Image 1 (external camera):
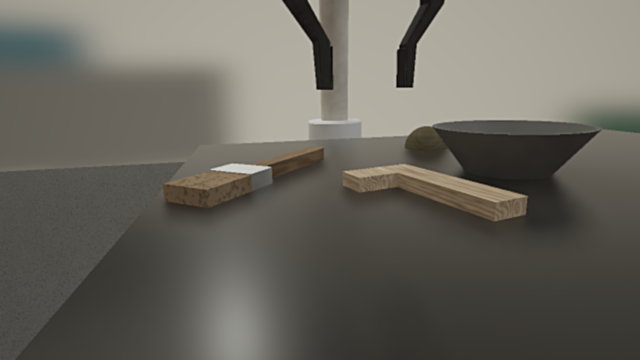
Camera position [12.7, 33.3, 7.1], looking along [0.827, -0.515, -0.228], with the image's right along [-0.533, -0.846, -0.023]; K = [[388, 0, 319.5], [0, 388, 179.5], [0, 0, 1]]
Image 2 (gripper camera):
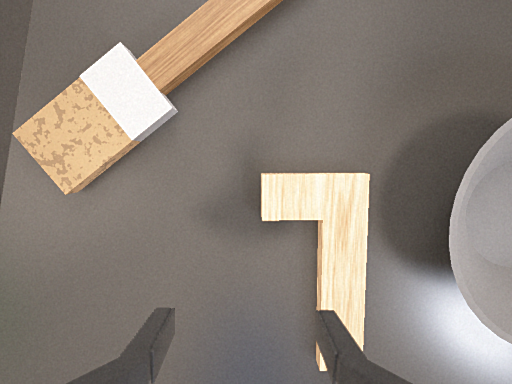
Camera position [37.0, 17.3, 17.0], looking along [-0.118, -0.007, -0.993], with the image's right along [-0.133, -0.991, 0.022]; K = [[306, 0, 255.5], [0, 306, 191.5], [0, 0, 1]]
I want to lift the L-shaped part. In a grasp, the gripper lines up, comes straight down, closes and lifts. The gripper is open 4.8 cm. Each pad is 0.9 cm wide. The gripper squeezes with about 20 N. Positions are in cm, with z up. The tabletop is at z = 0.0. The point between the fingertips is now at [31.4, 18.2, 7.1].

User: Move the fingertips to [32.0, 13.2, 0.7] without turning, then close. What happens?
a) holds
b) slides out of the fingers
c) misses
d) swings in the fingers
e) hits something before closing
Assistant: a
